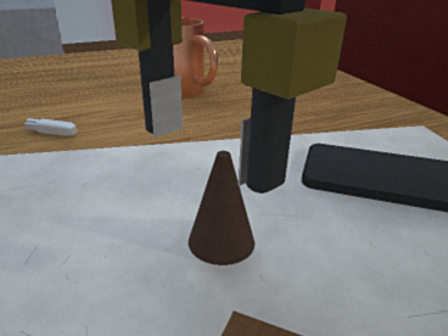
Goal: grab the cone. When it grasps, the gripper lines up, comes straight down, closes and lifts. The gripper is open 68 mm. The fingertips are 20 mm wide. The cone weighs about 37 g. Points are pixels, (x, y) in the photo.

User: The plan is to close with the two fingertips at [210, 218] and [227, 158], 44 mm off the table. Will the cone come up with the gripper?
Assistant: Yes
